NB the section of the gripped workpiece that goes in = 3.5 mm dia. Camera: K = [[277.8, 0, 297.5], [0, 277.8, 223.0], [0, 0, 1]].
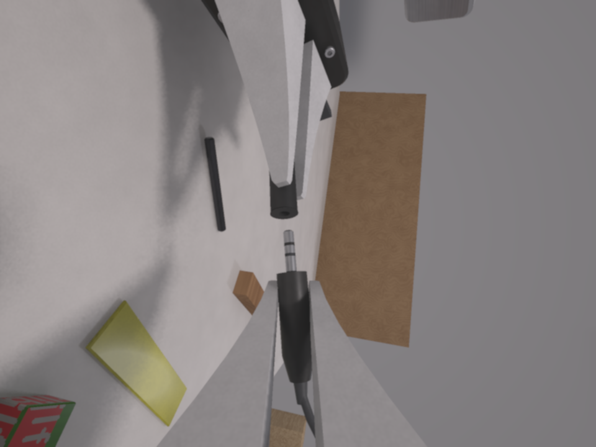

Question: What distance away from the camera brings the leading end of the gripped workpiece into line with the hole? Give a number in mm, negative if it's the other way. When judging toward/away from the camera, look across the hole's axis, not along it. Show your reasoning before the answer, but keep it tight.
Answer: Tip at (288, 230), hole at (284, 213)
Gap along the axis ≈ 4.7 mm
Pushed straight in, it lands at (287, 217)
Its miss has a component of 4.3 px farther from the camera
Scale that way ≈ 1.2 px/mm
Offset = 4.3 / 1.2 = 3.6 mm
Answer: -3.6
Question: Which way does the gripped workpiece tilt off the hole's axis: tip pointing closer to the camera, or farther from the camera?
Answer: Closer
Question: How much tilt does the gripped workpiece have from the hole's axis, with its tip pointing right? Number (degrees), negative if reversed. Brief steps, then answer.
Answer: Tip at (288, 230)
30 mm back along its center line: (295, 325)
If it were straight, that would be at (293, 326)
The difference has a component of 2.6 px right
At about 3.33 px/mm, that's 2.6 / 3.33 = 0.8 mm
Its rear end leans asin(0.8 / 30) = 2° that way, so its tip points left
Answer: -2
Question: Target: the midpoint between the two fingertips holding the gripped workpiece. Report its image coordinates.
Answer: (293, 285)
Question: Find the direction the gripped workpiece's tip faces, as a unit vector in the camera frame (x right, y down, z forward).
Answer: [-0.09, -0.96, 0.26]
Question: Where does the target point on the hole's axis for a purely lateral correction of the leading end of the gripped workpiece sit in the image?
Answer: (284, 226)
